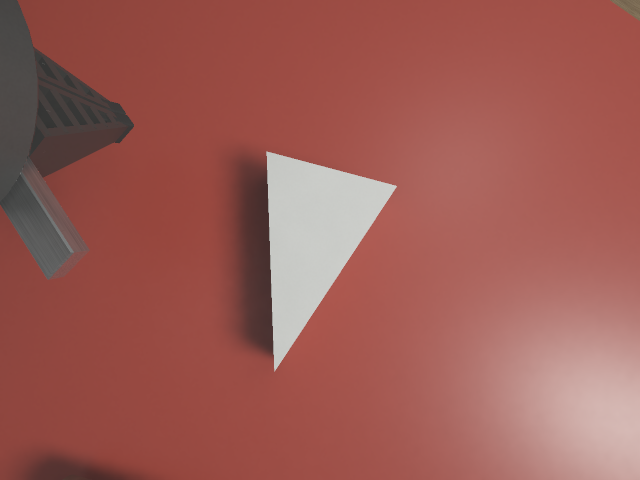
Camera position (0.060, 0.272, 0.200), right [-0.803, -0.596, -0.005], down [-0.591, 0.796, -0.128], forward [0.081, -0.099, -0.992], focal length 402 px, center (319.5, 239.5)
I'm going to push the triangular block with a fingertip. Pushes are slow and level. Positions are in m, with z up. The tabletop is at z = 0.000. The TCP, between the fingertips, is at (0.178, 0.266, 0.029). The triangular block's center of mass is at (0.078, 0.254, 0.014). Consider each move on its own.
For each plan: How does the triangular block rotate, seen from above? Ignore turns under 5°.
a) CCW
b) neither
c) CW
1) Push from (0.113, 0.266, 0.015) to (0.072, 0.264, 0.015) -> a
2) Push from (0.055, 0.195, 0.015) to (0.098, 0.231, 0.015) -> a
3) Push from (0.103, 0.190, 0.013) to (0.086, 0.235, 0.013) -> b
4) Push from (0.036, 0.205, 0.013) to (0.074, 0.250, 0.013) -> a
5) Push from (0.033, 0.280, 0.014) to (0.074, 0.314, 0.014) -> c
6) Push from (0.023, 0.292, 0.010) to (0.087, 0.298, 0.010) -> c
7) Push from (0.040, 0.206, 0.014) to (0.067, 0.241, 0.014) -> a
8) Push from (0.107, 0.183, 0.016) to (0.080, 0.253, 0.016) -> b
